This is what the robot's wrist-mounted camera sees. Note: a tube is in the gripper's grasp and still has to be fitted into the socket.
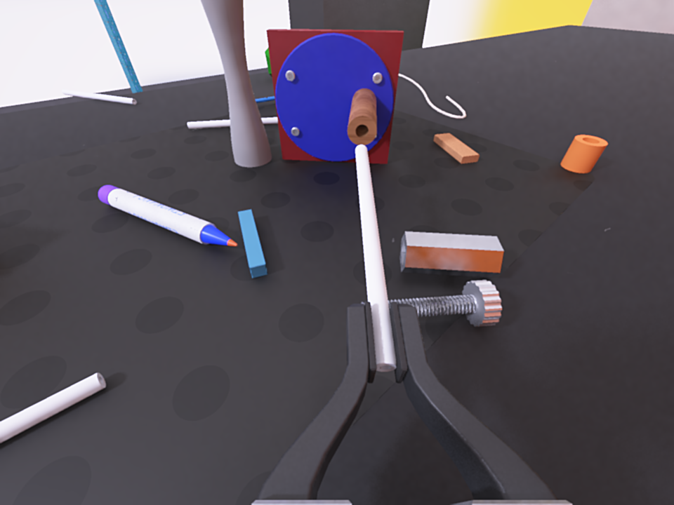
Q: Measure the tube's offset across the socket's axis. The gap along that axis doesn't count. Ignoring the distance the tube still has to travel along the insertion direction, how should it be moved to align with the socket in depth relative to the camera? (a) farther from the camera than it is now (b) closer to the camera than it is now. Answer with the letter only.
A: b
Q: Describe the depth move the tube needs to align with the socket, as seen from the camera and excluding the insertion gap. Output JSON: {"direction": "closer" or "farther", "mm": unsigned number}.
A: {"direction": "closer", "mm": 2.4}
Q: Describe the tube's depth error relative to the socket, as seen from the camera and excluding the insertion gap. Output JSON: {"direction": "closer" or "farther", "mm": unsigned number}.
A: {"direction": "farther", "mm": 2.4}
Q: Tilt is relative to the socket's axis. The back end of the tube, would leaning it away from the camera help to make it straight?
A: No
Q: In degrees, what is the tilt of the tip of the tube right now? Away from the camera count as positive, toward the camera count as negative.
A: -4°
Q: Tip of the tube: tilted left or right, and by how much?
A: Left by 5°
